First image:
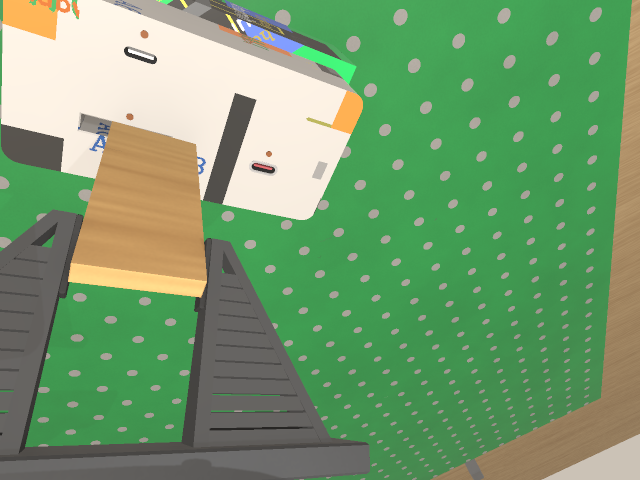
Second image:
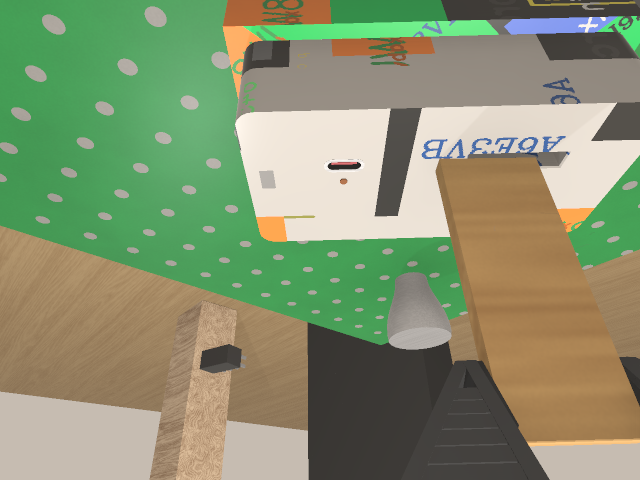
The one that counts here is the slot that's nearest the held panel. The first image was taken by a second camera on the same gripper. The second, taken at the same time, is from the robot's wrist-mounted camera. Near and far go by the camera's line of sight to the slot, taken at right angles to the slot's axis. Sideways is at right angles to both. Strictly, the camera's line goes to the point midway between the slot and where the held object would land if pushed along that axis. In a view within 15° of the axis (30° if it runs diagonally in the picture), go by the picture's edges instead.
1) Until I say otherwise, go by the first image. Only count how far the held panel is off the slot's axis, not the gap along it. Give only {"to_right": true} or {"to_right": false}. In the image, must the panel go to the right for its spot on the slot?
{"to_right": false}
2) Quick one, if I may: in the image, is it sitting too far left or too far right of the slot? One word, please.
right
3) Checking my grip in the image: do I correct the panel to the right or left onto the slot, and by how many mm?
Left, 8 mm
